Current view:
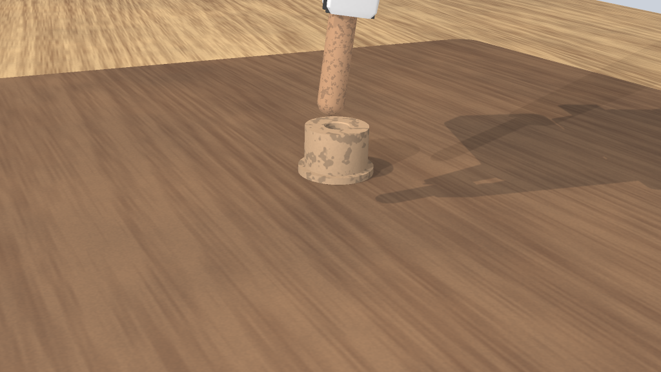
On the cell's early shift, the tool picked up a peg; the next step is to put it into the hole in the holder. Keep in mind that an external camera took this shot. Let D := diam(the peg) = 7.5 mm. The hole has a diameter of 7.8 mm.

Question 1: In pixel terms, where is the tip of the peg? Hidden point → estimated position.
[329, 115]

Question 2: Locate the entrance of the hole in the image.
[337, 125]

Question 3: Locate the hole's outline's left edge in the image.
[325, 125]

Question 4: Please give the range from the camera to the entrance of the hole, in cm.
23.7 cm

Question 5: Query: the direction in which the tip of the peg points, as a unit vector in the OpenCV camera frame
[-0.14, 0.94, 0.32]

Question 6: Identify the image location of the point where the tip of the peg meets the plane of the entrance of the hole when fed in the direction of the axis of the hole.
[328, 159]

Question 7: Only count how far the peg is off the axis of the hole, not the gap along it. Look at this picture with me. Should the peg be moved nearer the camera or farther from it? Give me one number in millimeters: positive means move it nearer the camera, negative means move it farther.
-32 mm

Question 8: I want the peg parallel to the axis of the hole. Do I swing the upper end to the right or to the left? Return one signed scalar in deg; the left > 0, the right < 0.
6

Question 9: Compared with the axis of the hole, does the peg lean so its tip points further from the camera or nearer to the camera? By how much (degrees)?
nearer, 3°

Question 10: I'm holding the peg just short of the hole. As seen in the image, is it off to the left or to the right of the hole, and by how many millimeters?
To the left, 2 mm

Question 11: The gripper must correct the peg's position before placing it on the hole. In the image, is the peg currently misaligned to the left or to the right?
To the left

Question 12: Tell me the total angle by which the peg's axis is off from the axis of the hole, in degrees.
7°
